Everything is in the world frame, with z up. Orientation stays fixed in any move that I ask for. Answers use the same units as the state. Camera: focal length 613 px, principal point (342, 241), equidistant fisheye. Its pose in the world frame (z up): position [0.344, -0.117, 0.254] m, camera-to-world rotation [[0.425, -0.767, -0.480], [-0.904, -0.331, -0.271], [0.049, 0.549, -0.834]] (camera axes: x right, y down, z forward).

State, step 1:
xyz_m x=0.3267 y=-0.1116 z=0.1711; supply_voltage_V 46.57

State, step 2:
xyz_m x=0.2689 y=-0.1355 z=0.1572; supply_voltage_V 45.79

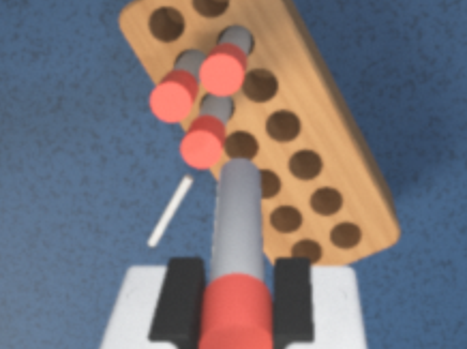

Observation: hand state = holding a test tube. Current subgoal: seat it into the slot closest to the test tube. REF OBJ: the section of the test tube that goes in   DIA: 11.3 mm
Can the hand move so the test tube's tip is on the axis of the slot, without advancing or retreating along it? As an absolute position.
x=0.2699 y=-0.1354 z=0.1572
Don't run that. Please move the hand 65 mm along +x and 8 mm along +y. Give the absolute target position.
x=0.3339 y=-0.1275 z=0.1572
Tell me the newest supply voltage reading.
45.79 V
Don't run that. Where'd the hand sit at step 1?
x=0.3267 y=-0.1116 z=0.1711
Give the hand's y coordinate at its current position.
-0.1355 m
